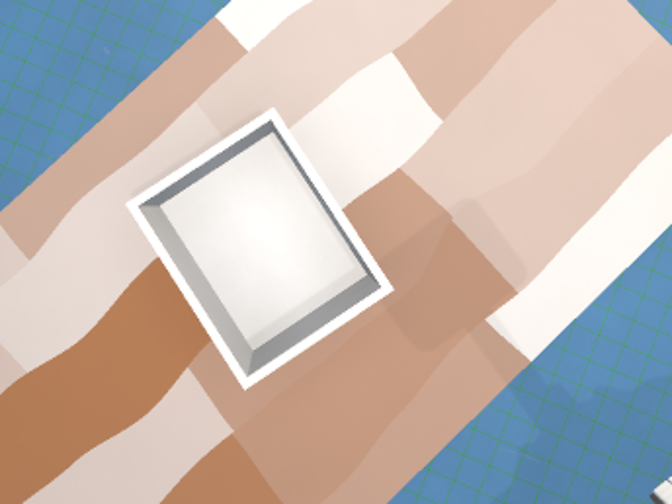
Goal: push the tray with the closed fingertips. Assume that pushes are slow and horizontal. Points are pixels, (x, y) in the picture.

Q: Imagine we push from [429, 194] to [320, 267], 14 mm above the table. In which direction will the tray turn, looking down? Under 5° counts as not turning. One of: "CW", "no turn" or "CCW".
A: CW
